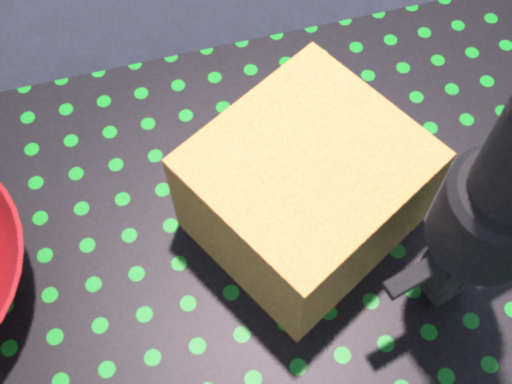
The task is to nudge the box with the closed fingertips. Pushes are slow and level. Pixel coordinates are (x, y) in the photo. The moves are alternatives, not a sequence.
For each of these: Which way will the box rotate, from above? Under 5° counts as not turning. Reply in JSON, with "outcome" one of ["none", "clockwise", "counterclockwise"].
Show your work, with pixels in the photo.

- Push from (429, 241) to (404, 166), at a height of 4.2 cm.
Center of mass: (304, 192)
Looking along the push, its line passes 6.7 cm right of the center of mass.
Pushing on the right turns it counterclockwise.
Answer: {"outcome": "counterclockwise"}

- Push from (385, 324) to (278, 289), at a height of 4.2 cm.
Center of mass: (304, 192)
Looking along the push, its line passes 6.6 cm left of the center of mass.
Pushing on the left turns it clockwise.
Answer: {"outcome": "clockwise"}
